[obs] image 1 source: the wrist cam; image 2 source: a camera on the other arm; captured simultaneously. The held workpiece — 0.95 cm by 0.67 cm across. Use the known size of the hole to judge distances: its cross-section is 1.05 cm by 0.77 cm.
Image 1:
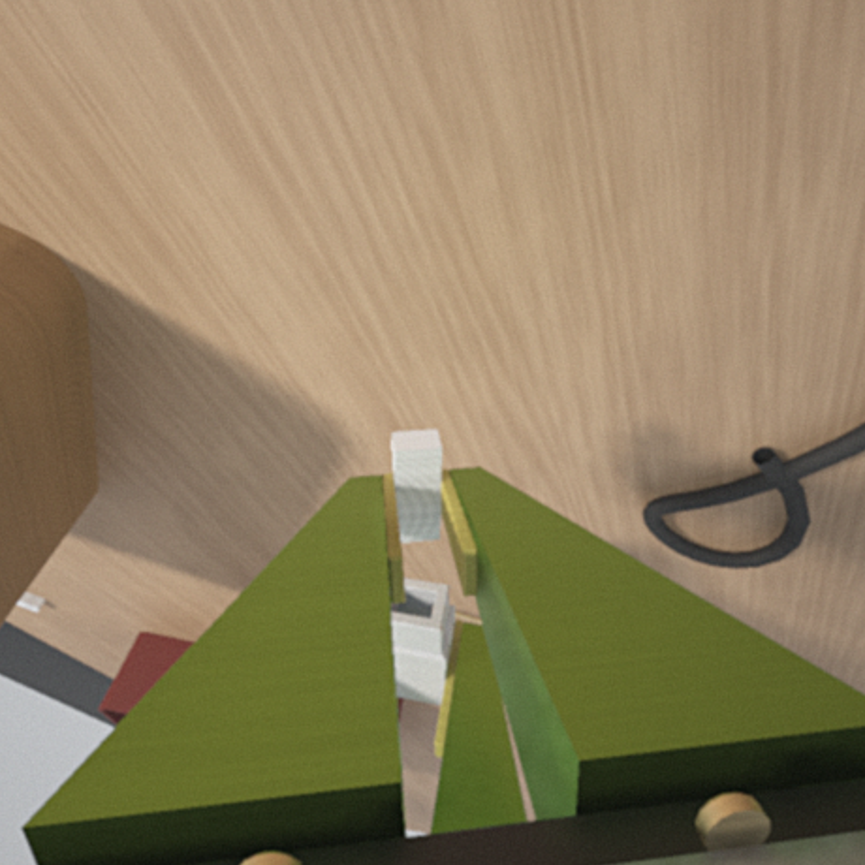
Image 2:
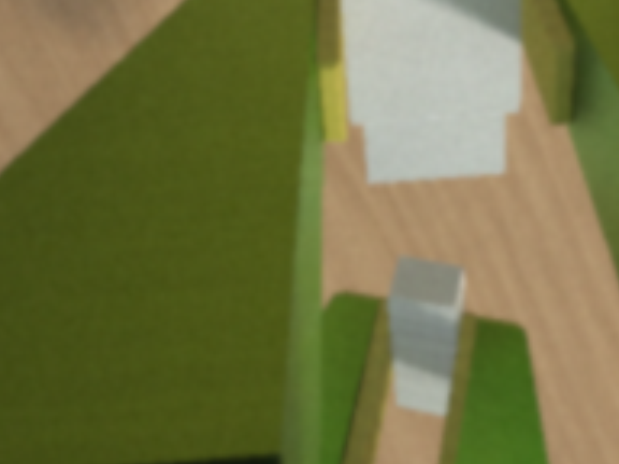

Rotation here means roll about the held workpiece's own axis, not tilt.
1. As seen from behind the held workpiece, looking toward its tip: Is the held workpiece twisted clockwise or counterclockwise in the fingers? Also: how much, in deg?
0 deg
